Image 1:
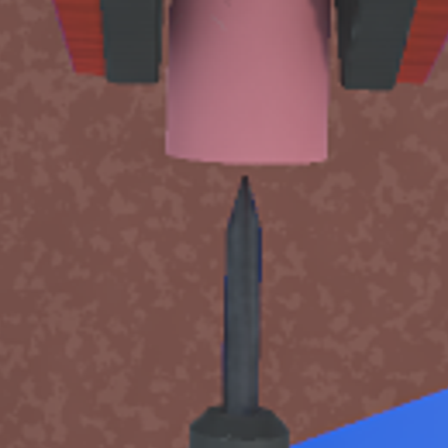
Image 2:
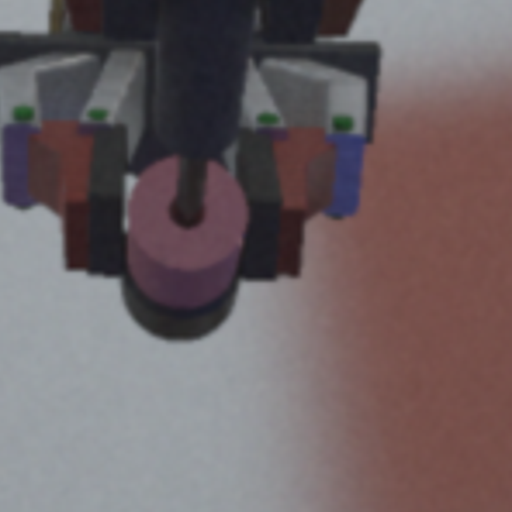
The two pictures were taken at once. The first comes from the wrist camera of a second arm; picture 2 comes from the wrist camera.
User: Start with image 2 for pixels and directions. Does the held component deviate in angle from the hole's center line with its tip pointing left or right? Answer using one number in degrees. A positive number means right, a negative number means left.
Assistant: +1

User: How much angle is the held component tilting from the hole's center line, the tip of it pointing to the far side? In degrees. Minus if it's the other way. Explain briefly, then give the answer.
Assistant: If it were straight, the held component would be seen about 21° from end-on
It's seen about 26° from end-on
Its back end leans 26 - 21 = 5° to the far side, so its tip points to the near side
Final answer: -5

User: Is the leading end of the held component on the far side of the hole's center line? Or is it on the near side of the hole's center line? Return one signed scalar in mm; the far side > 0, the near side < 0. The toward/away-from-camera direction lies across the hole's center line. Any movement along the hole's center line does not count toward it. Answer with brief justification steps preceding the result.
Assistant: Image 2: tip at (188, 219), hole at (187, 211)
Image 1: tip at (245, 176), hole at (246, 155)
Let g be the gap along the axis, d the offset away from image 2's camera, and s the offset to the right in image 2
s ≈ 0.4 mm
In image 2 it looks -1.3 mm out along the axis: 0.36 g + 0.93 d = -1.3
In image 1 it looks 2.7 mm out along the axis: 0.99 g + 0.1 d - 0.02 s = 2.7
Solving: g = 3.0 mm, d = -2.6 mm
Final answer: -2.6
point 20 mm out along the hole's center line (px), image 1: (241, 315)
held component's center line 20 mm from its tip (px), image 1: (241, 337)
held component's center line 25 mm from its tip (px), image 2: (195, 143)
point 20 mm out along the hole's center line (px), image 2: (192, 164)
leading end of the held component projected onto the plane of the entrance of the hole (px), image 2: (187, 225)
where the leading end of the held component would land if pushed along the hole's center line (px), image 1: (245, 153)
